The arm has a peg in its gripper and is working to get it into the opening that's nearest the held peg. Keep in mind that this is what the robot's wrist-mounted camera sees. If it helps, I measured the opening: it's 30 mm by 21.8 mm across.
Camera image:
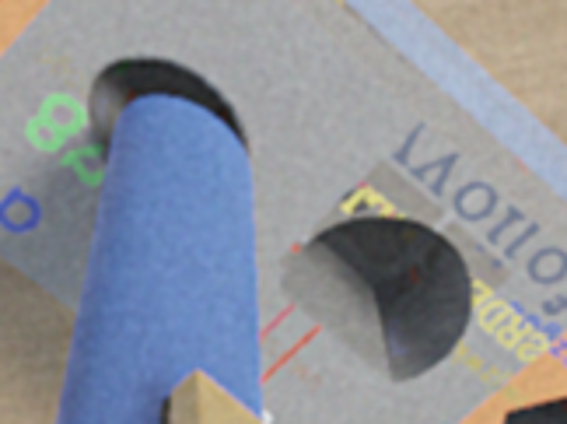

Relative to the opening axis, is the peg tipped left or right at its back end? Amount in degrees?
0°

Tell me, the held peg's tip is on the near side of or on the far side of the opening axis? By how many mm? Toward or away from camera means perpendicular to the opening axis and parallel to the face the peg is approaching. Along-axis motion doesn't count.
2 mm to the far side

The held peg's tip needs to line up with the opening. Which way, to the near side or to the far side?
Near side
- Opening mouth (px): (165, 131)
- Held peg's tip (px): (184, 160)
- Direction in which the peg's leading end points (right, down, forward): [0.00, -0.43, 0.90]
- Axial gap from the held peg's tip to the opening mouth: 7 mm
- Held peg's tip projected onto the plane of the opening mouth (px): (185, 144)
